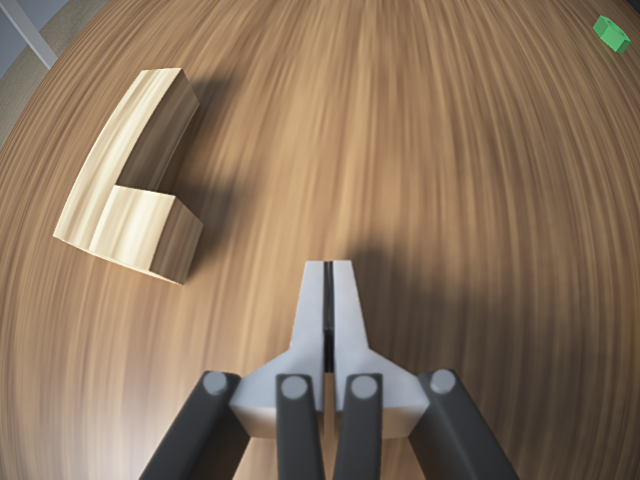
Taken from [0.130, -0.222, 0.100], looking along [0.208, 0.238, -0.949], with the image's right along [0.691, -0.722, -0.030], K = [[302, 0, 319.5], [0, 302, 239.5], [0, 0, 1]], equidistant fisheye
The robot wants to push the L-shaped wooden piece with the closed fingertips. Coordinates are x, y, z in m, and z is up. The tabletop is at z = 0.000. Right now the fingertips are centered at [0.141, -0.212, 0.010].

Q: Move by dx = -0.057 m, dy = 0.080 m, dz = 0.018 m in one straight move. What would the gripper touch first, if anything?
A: The L-shaped wooden piece

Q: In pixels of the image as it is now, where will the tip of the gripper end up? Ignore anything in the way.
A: [56, 228]

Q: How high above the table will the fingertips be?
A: 0.028 m
